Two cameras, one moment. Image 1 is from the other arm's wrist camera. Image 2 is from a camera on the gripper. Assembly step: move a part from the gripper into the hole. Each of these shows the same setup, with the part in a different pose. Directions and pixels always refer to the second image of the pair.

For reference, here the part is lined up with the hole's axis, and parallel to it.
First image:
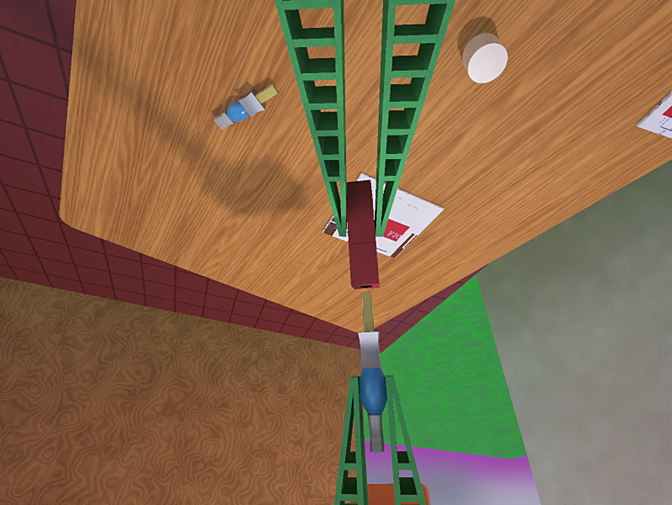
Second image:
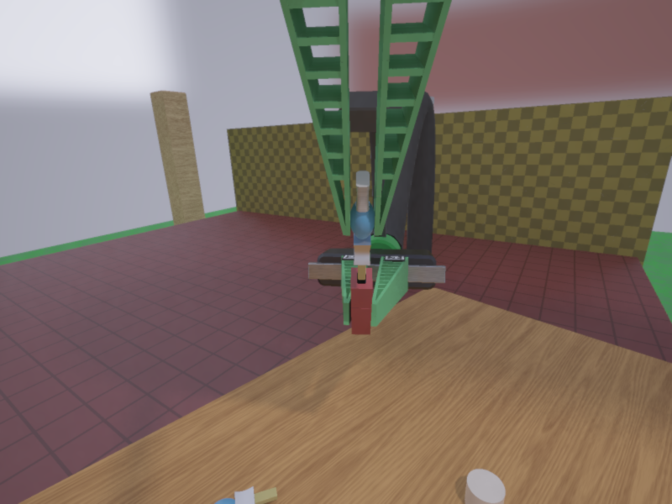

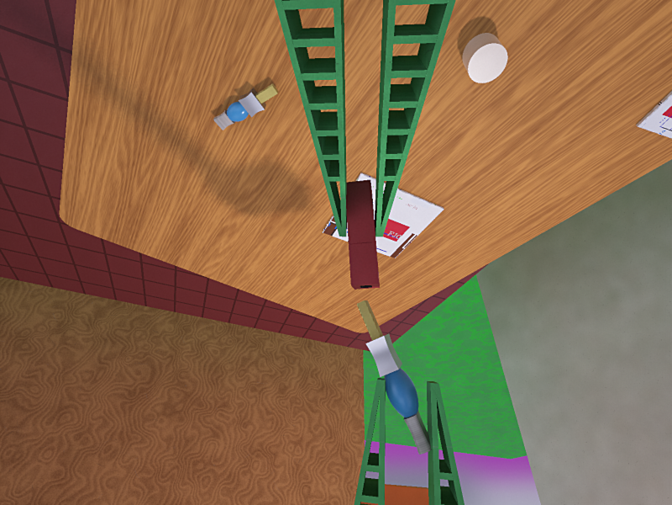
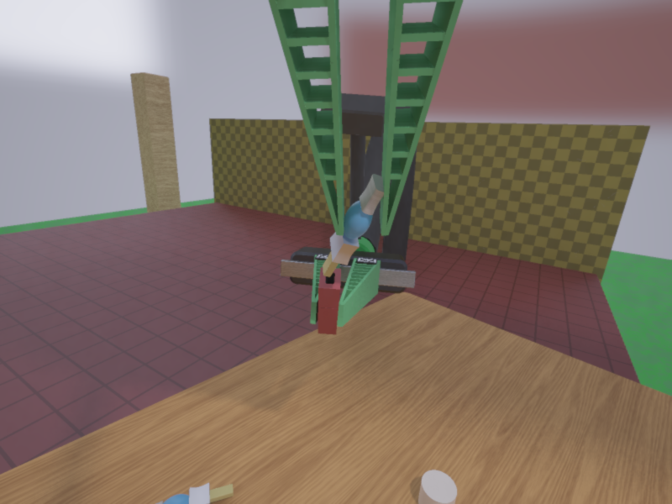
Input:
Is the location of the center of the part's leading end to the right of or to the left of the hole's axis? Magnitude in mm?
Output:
Left, 2.1 mm
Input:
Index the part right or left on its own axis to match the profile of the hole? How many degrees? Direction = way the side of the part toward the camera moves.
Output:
Left, 8°
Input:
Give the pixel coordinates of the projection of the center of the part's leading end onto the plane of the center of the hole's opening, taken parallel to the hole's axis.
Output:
[326, 279]
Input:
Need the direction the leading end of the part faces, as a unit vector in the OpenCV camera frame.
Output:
[-0.39, 0.64, 0.66]
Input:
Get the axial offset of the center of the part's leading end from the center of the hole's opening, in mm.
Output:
6.1 mm
